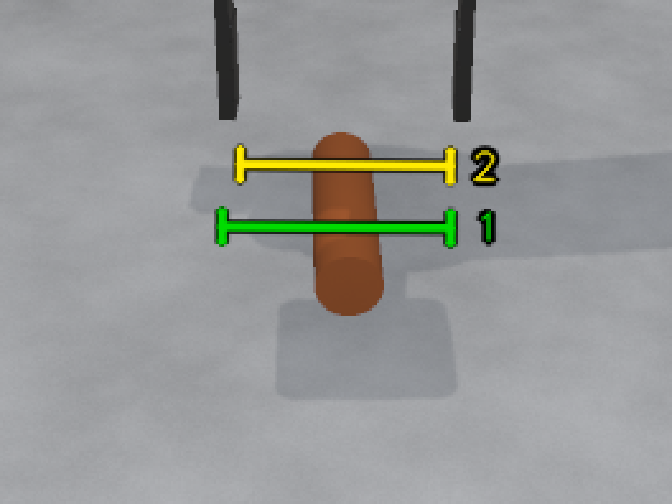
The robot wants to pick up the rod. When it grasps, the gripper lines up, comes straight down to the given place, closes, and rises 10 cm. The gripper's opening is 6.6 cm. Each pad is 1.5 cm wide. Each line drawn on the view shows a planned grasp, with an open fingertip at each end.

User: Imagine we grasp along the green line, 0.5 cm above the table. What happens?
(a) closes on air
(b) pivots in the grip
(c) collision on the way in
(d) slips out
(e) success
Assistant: e
